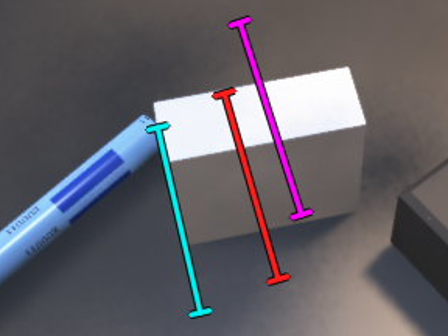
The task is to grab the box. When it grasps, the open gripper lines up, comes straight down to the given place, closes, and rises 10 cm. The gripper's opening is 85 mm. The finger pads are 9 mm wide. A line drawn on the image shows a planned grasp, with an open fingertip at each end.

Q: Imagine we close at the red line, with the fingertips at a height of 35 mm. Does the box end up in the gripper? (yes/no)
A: yes
